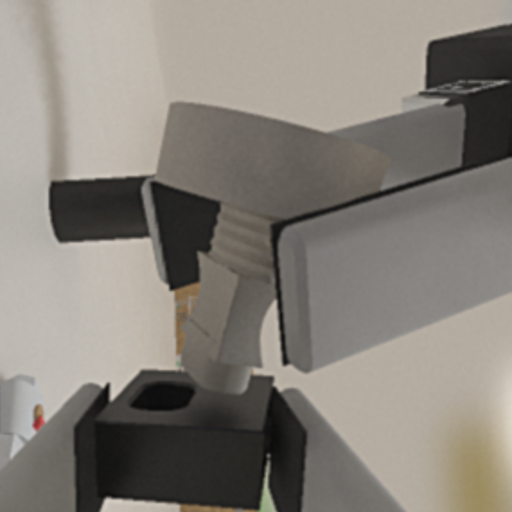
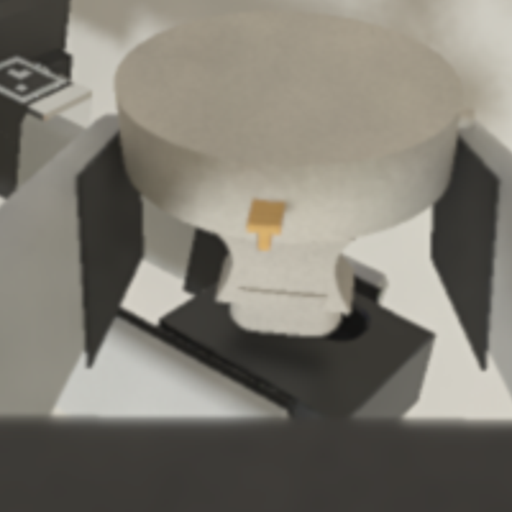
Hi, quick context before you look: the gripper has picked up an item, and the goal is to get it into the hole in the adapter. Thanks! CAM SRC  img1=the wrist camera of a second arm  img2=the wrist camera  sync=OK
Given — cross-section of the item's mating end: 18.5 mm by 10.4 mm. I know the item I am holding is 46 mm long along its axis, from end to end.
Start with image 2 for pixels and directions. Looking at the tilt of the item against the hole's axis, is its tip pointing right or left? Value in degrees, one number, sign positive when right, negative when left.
+6

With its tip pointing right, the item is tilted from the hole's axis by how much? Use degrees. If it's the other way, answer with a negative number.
+6

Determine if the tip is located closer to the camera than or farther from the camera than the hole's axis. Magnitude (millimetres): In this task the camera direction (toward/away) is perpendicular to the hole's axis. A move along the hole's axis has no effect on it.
Closer, 8.8 mm

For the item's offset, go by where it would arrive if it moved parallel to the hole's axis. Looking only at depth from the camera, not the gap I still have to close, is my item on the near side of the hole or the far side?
It's on the near side.

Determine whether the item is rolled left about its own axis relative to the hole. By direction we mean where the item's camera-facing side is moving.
No

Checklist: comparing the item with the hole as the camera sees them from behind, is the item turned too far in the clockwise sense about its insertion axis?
No

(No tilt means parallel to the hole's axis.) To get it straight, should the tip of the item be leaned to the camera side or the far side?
Lean it 12° to the camera side.

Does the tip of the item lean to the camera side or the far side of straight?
It leans to the far side, by 12°.

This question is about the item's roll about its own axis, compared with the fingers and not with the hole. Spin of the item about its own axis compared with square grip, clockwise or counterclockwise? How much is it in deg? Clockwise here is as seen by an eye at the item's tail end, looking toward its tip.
Clockwise, 7°

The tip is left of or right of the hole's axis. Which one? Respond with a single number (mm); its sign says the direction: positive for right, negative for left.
-4.9
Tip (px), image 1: [211, 377]
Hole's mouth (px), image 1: [163, 395]
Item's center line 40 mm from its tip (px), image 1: [265, 170]
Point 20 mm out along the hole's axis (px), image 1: [162, 298]
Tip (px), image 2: [285, 310]
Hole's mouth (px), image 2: [315, 307]
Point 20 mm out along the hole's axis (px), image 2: [333, 212]
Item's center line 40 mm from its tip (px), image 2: [287, 117]
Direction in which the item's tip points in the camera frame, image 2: [0.00, 0.77, 0.64]
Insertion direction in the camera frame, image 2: [-0.13, 0.87, 0.47]
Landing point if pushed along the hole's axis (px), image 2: [282, 331]
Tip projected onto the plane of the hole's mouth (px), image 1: [211, 397]
